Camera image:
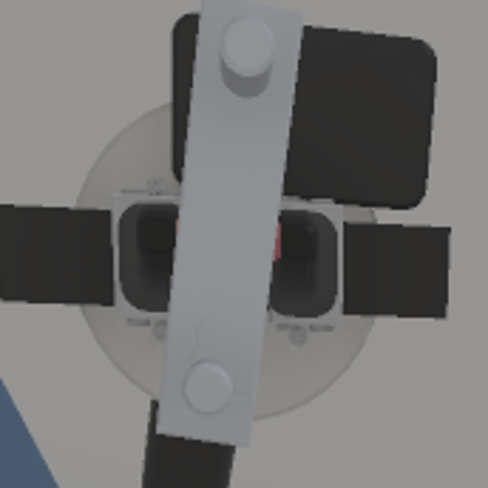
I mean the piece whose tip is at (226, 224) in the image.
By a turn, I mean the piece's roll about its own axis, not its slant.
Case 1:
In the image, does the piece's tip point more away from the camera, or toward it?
Toward

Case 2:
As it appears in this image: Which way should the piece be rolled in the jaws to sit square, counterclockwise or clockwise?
Counterclockwise

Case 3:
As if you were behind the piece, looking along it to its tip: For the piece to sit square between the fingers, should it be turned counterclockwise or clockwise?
Clockwise
